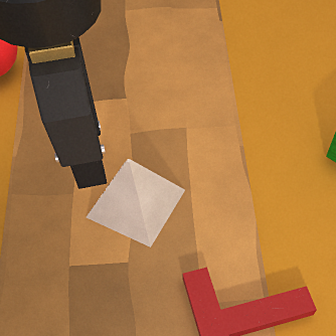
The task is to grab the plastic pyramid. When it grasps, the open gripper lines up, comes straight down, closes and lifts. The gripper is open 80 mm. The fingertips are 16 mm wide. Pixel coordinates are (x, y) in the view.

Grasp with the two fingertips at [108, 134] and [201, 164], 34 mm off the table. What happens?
The fingers miss it, and close on air.
